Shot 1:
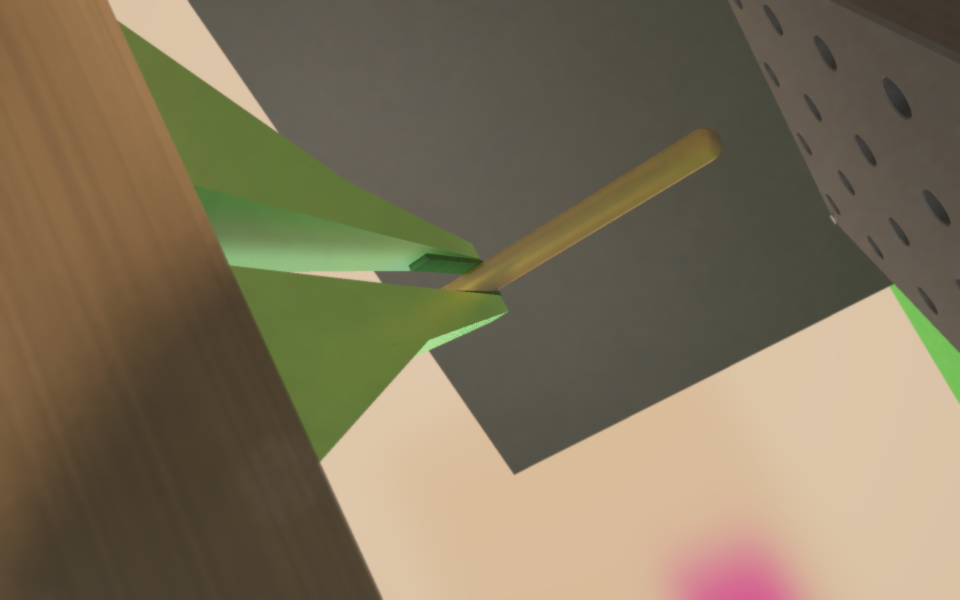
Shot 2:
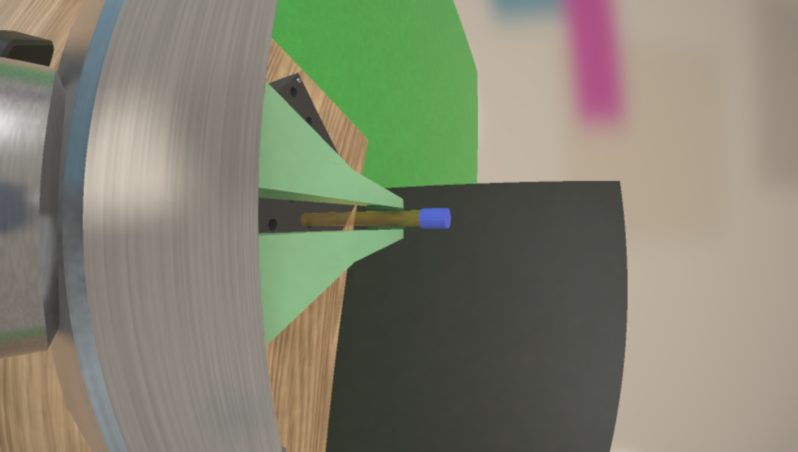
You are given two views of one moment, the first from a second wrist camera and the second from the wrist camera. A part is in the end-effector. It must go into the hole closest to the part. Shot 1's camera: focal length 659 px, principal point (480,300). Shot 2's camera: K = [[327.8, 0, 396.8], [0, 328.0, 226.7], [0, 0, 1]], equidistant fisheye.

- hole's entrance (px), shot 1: (824,53)
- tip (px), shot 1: (719,136)
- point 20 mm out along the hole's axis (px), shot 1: (742,106)
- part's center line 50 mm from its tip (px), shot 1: (542,244)
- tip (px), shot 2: (301,219)
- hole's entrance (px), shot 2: (273,225)
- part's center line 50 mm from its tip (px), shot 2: (366,218)
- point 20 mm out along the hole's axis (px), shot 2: (293,224)
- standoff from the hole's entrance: 28 mm
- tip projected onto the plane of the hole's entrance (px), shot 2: (272,220)
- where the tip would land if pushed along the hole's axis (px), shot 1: (833,64)
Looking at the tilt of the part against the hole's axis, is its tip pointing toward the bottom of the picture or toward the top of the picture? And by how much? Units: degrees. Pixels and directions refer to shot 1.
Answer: down, 1 deg
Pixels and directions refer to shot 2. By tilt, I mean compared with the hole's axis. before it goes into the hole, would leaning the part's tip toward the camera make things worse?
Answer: no
